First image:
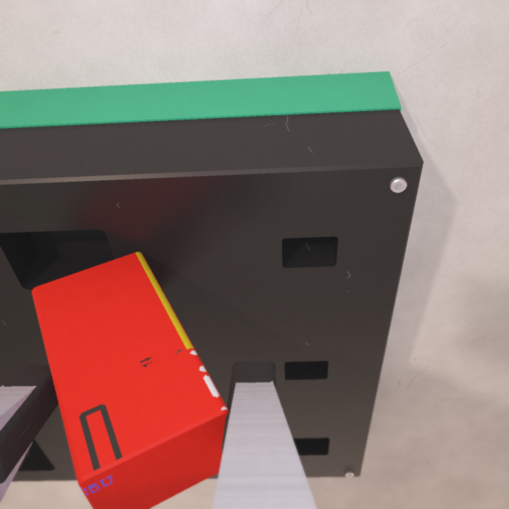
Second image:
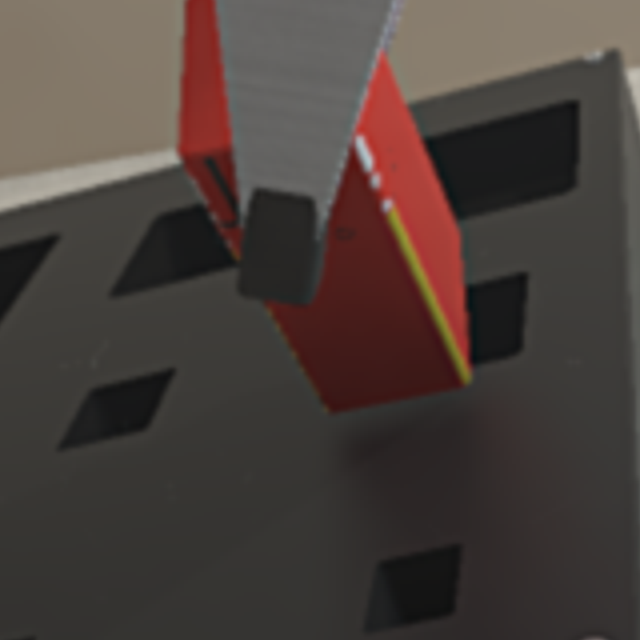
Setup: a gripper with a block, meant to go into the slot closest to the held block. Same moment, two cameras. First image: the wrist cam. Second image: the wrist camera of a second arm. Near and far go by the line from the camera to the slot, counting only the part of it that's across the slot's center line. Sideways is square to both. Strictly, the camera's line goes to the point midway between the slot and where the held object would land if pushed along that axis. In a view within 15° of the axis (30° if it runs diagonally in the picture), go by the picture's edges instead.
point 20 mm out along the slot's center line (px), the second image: (417, 210)
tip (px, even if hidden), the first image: (97, 296)
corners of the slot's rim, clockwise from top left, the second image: (397, 301), (529, 269), (522, 355), (376, 389)
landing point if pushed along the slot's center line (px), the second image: (410, 368)
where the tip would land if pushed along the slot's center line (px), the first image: (104, 275)
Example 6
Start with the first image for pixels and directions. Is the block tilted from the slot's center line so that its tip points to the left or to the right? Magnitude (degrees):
23 deg left
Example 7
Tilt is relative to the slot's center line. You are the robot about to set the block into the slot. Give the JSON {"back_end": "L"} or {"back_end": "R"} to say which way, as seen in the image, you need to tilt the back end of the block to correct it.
{"back_end": "L"}
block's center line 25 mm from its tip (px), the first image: (122, 359)
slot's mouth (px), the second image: (456, 327)
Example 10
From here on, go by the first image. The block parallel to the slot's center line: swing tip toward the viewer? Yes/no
yes
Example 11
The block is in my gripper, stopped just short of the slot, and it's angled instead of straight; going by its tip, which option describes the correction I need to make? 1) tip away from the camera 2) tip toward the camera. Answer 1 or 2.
2
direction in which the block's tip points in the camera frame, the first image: [-0.46, -0.55, 0.70]
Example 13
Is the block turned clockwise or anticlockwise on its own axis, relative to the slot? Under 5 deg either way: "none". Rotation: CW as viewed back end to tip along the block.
none
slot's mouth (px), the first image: (61, 261)
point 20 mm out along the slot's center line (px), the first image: (38, 315)
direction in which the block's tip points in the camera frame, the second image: [0.24, 0.59, 0.77]
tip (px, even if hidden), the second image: (394, 320)
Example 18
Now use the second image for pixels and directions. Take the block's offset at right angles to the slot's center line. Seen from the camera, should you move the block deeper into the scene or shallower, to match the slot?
Deeper
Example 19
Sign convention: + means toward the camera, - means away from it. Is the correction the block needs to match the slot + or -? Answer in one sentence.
The correction is -.
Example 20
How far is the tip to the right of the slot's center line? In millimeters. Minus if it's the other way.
-8.5
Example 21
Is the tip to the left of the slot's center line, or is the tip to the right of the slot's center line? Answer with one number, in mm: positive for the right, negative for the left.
-8.5
